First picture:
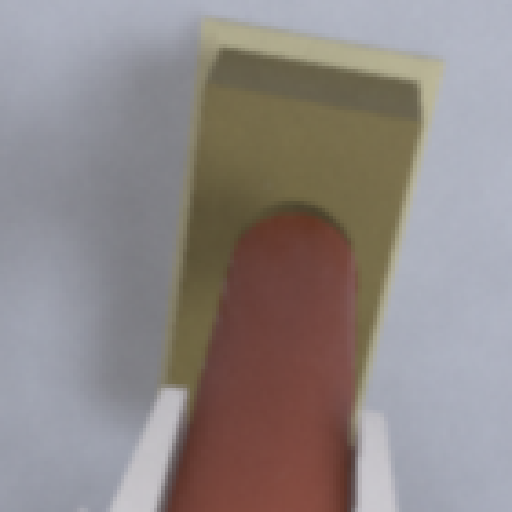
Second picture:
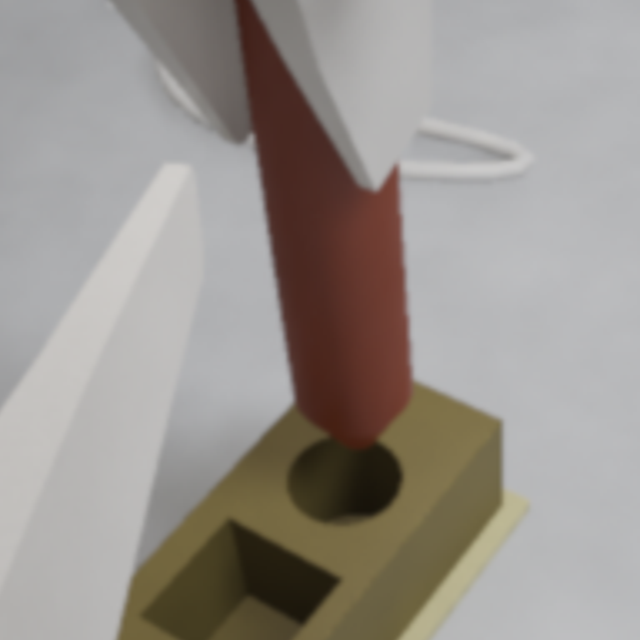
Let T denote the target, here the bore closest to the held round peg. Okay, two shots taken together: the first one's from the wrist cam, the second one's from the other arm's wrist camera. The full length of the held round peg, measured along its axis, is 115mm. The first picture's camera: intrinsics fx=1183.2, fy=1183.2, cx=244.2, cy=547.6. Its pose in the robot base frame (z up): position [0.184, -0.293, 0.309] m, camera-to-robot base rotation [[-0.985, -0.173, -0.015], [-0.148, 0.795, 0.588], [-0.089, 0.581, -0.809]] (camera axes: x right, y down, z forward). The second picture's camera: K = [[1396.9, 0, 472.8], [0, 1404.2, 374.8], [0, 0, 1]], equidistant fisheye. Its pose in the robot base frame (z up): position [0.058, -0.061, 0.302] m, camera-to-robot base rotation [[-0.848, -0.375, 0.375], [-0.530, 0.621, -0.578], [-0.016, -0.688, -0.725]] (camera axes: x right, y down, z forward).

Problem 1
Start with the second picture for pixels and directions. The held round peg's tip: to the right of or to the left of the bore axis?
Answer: Right

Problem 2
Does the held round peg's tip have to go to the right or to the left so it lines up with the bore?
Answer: Left

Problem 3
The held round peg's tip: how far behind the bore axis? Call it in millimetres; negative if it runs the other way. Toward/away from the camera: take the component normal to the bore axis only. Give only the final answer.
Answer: 4.3

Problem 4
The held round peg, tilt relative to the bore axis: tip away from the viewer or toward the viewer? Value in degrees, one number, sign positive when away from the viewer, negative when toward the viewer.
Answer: 0.0
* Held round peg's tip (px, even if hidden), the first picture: [297, 247]
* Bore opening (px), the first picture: [293, 259]
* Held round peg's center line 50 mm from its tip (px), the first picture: [280, 363]
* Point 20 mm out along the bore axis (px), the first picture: [287, 300]
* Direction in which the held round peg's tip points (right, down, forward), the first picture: [0.09, -0.58, 0.81]
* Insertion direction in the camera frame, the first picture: [0.09, -0.58, 0.81]
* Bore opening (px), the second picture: [344, 478]
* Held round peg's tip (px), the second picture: [358, 435]
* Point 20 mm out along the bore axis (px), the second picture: [335, 413]
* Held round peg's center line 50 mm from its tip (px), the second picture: [337, 251]
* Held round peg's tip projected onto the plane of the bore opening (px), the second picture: [361, 460]
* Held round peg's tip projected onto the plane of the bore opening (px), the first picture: [299, 232]
